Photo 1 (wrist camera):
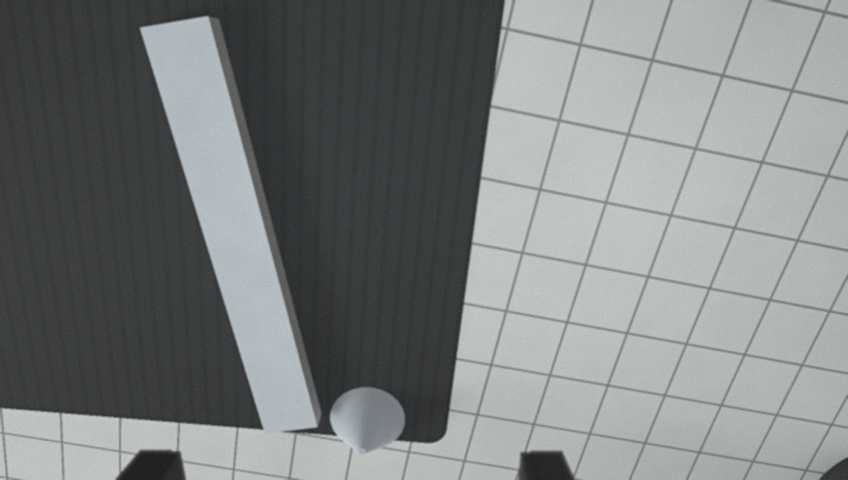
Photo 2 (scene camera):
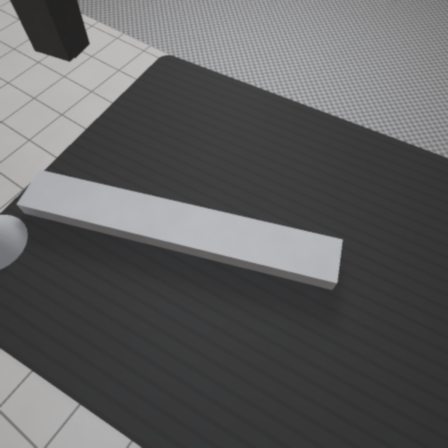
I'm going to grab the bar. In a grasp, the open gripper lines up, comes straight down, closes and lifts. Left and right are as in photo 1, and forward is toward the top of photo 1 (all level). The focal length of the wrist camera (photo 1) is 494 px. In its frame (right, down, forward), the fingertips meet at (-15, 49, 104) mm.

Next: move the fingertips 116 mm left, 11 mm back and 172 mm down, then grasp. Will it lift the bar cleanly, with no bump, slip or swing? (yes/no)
no

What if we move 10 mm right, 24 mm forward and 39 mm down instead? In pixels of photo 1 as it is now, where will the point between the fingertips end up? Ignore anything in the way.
(406, 288)

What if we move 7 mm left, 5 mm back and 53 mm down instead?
(353, 356)
